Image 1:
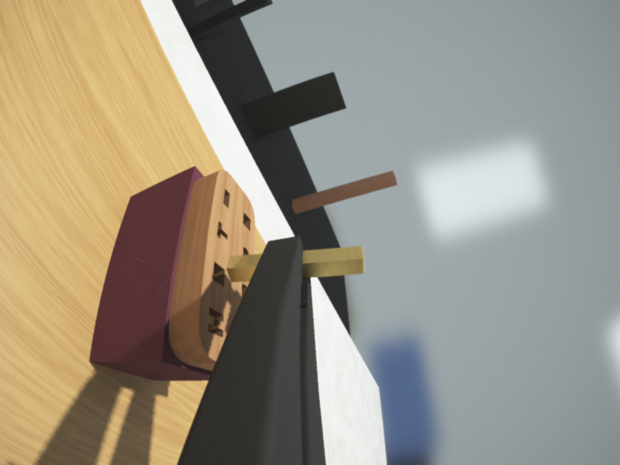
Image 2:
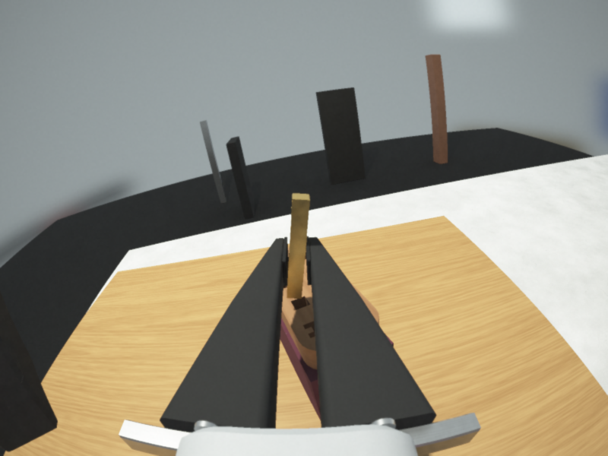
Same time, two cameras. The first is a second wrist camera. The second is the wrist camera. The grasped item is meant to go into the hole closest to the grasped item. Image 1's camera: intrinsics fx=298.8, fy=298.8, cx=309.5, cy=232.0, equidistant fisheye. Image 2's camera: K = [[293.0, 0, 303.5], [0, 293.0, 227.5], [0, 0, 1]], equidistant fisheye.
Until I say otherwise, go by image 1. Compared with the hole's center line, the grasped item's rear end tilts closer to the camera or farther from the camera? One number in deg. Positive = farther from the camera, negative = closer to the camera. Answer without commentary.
9

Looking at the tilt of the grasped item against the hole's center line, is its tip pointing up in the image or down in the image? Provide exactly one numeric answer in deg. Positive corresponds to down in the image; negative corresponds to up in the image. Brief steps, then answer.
Tip at (230, 269)
50 mm back along its center line: (348, 260)
If it were straight, that would be at (343, 239)
The difference has a component of 22.2 px down in the image
At about 2.53 px/mm, that's 22.2 / 2.53 = 8.8 mm
Its rear end leans asin(8.8 / 50) = 10° that way, so its tip points up in the image
So: -10

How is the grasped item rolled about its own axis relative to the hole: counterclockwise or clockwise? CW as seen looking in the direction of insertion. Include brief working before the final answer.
Across its tip, its midline runs from (227, 262) to (232, 275)
Matched to the hole, that would run from (227, 264) to (233, 273)
So it's rolled about 20° clockwise
So: clockwise
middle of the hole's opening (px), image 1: (219, 274)
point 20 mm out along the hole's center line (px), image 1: (258, 264)
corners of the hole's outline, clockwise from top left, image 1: (214, 261), (225, 270), (223, 287), (212, 279)
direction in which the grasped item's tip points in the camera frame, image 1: [-0.99, 0.08, 0.07]
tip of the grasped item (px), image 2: (294, 294)
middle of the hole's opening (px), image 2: (300, 302)
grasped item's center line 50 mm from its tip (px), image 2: (300, 208)
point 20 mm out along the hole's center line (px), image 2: (293, 274)
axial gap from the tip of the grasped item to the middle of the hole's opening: 7.6 mm
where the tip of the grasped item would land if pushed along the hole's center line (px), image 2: (296, 304)
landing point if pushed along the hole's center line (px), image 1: (216, 272)
